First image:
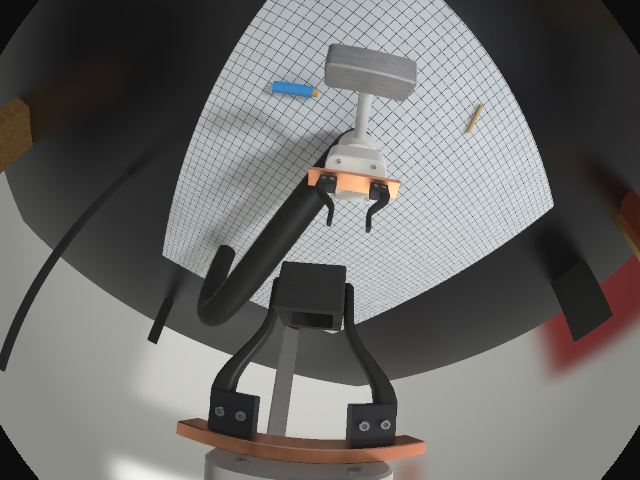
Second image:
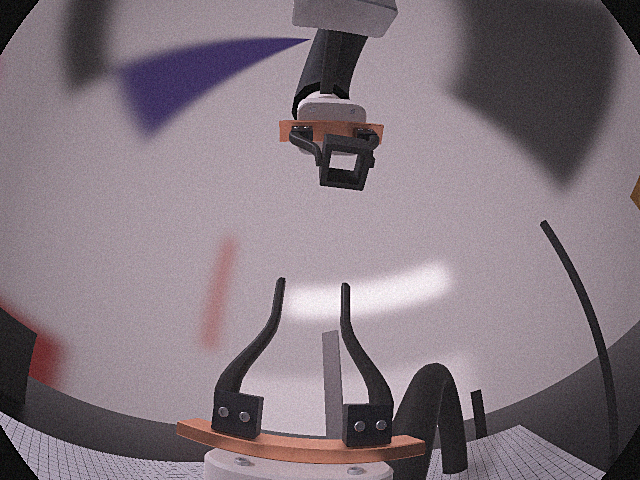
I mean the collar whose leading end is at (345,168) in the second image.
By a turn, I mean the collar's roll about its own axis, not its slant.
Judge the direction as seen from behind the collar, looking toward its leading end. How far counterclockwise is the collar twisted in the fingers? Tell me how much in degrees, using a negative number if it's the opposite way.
6

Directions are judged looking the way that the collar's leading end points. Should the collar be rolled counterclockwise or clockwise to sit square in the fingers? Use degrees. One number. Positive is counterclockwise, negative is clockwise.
-6

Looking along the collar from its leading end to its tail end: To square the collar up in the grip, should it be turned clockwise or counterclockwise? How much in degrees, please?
6° counterclockwise
